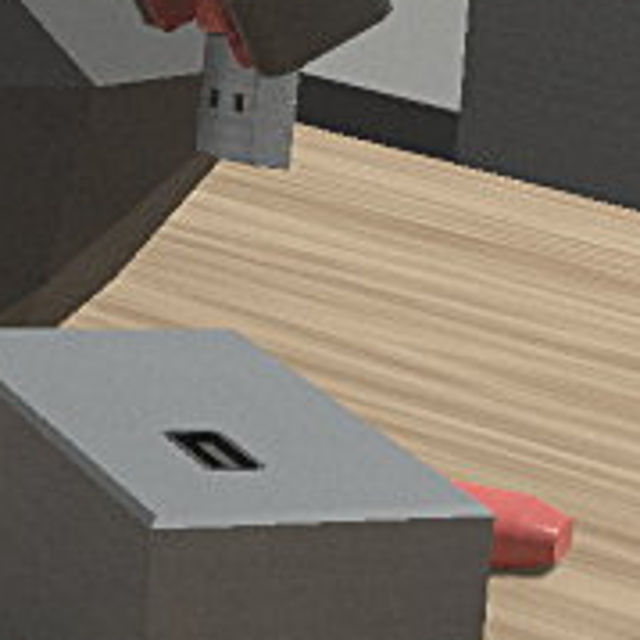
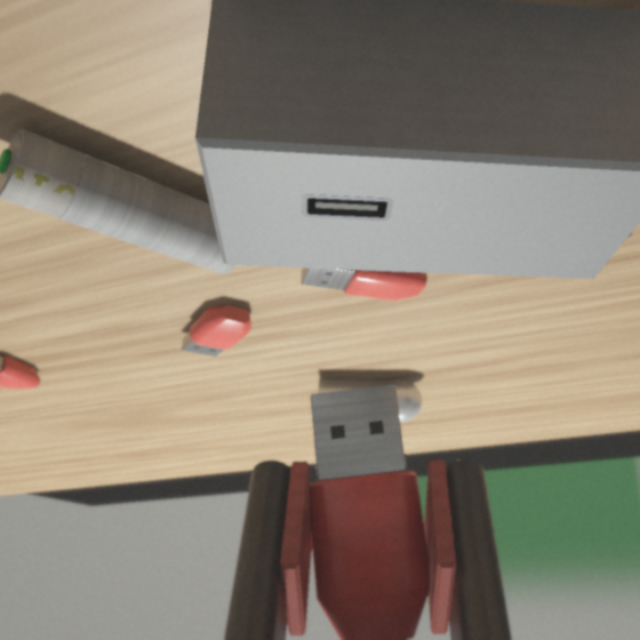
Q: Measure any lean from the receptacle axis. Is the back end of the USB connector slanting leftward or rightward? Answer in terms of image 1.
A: It slants rightward.

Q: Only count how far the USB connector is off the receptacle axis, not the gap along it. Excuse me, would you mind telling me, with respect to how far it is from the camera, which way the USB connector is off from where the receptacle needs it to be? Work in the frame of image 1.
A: Too far from the camera

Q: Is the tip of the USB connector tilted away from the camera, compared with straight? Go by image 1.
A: No

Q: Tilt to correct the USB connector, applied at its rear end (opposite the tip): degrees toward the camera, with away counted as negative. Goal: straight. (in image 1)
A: 8.1°

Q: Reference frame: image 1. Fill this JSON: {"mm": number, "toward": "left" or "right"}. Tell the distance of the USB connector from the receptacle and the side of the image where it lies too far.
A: {"mm": 1, "toward": "right"}

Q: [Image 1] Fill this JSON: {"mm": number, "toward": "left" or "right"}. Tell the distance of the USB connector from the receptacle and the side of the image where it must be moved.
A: {"mm": 1, "toward": "left"}

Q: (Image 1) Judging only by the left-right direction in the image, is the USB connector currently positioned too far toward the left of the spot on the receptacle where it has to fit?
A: No
